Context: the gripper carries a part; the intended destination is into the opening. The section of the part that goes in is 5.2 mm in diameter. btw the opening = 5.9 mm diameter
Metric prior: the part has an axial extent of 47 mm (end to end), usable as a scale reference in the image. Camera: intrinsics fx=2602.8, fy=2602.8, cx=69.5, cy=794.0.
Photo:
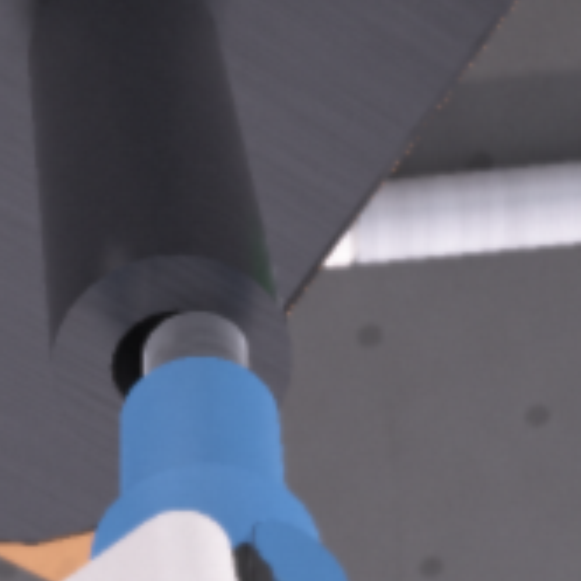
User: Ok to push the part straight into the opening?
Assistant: No. Tilt the part's back end 4 degrees to the right and 3 degrees toward the viewer, pivoting on its tip. Move the part 1.3 mm to the left and 0.6 mm away from the viewer. Then slide it straight in.
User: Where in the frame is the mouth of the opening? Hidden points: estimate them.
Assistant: (172, 366)
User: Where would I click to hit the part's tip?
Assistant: (196, 355)
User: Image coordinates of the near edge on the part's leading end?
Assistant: (188, 309)
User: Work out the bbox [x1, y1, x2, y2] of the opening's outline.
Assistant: [113, 312, 231, 418]
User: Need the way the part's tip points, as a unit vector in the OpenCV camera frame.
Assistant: [0.01, -0.65, 0.76]
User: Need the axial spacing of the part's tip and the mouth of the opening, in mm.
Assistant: 0.4 mm
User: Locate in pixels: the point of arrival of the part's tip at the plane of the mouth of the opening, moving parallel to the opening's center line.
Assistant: (195, 351)
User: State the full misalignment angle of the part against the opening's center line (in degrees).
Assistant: 5 degrees
